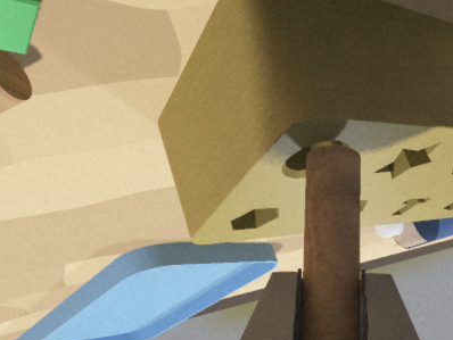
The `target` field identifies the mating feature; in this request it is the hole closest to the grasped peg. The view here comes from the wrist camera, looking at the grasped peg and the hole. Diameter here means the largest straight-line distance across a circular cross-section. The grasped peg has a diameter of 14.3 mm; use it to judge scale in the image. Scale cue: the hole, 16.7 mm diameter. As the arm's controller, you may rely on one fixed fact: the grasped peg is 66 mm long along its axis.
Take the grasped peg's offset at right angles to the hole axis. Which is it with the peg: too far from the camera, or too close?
Too close to the camera, 6 mm.
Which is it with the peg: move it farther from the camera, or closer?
Move it farther from the camera, 6 mm.
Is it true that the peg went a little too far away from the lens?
No
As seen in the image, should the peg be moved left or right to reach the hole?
Left
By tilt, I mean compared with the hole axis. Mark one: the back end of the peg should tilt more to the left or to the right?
right
